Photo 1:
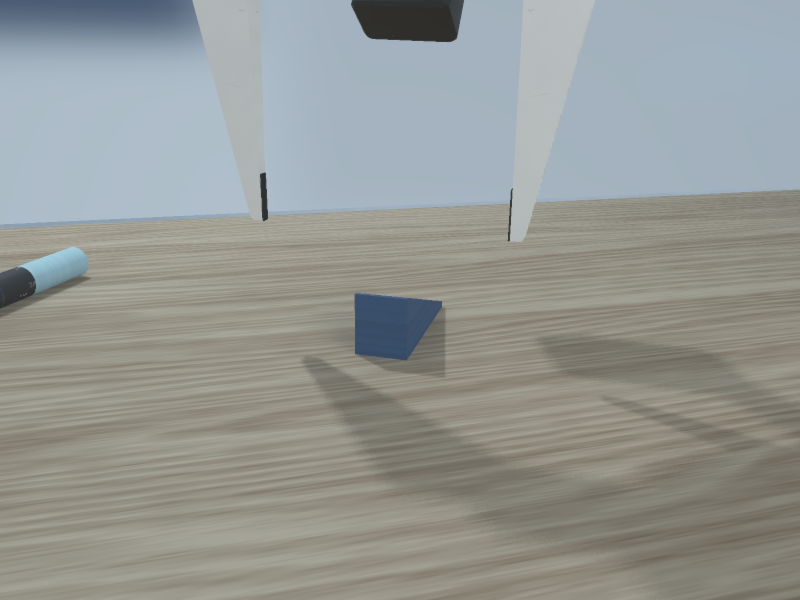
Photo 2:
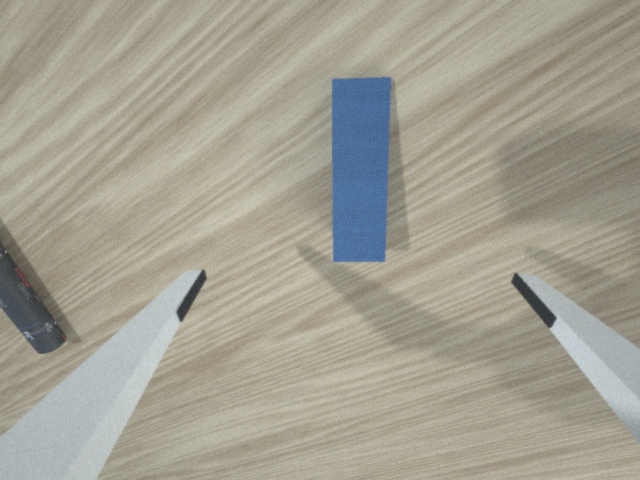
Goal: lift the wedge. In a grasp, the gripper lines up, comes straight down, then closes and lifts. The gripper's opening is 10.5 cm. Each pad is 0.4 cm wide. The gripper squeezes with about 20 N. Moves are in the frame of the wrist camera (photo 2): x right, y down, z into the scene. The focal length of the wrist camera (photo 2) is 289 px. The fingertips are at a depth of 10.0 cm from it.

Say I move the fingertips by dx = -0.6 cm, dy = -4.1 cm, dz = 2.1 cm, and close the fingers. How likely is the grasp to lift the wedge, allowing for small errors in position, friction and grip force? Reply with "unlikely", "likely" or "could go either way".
could go either way

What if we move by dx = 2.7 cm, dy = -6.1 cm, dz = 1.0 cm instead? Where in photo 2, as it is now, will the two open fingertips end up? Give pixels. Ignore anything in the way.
(287, 112) and (567, 111)

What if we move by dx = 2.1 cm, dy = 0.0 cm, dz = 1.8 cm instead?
(273, 268) and (533, 271)

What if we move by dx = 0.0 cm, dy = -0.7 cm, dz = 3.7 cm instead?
(236, 249) and (459, 251)

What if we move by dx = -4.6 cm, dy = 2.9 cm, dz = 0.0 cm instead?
(74, 357) and (376, 363)

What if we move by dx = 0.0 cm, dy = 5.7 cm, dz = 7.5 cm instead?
(254, 353) and (429, 357)

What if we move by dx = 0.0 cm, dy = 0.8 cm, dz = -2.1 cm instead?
(177, 309) and (563, 315)

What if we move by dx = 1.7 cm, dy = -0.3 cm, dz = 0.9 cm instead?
(259, 262) and (541, 265)

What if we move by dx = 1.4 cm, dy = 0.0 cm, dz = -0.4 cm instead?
(242, 275) and (564, 279)
